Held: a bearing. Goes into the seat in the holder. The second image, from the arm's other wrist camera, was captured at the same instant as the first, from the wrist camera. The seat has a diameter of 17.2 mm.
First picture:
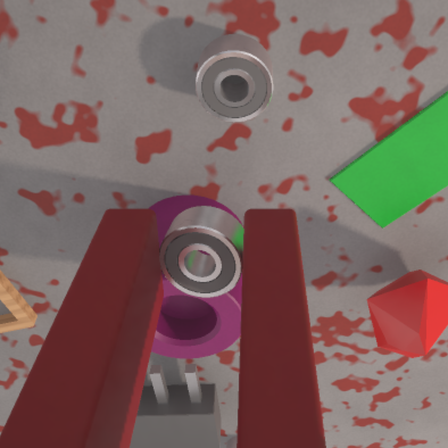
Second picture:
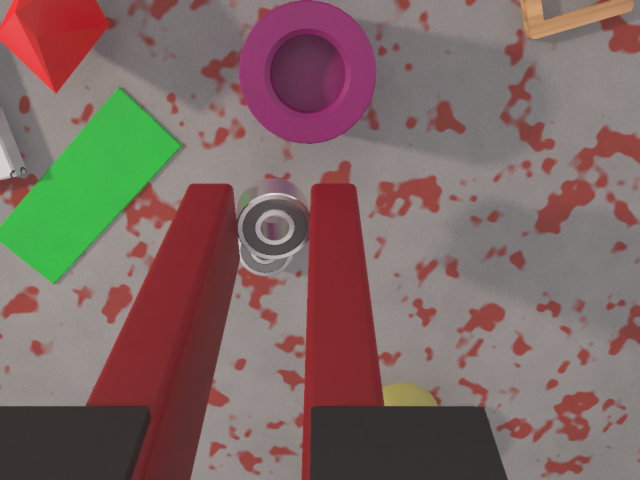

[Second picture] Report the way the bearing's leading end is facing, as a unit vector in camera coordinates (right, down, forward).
[-0.14, -0.50, 0.86]

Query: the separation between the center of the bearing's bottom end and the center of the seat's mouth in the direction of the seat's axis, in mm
4.3

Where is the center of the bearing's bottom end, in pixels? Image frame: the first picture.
(208, 242)

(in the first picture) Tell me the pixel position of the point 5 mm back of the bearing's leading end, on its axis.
(203, 254)

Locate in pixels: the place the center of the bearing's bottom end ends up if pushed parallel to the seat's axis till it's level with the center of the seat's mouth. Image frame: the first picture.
(209, 228)

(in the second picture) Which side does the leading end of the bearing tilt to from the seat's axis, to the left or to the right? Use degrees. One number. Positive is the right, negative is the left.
-7.8

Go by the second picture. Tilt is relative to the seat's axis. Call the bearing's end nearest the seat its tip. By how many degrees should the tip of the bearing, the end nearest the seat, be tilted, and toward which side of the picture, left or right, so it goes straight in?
7.8° to the right

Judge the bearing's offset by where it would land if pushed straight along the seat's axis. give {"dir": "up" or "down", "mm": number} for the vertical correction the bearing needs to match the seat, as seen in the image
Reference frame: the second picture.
{"dir": "up", "mm": 30.6}

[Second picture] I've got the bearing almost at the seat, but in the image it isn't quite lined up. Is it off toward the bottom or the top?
bottom

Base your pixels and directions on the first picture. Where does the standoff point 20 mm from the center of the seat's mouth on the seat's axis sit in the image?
(174, 389)

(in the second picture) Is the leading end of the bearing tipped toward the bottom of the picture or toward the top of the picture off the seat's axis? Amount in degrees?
10.7° up

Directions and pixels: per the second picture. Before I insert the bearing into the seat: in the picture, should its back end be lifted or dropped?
Lifted

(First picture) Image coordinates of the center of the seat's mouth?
(182, 321)

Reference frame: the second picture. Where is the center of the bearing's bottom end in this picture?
(272, 211)

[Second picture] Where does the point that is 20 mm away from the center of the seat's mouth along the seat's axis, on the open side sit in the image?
(305, 79)

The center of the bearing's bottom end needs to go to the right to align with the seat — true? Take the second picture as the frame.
yes

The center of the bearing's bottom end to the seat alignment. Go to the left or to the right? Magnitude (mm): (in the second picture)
8.4 mm right

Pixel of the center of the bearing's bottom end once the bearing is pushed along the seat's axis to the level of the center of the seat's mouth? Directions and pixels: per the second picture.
(274, 206)

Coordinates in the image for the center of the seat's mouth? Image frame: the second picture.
(307, 75)

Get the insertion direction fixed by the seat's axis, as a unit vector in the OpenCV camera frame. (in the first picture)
[0.00, -0.71, 0.71]

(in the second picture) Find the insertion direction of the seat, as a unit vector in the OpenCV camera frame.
[0.00, -0.33, 0.94]

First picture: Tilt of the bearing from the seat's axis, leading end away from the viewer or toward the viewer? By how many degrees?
9.7° away
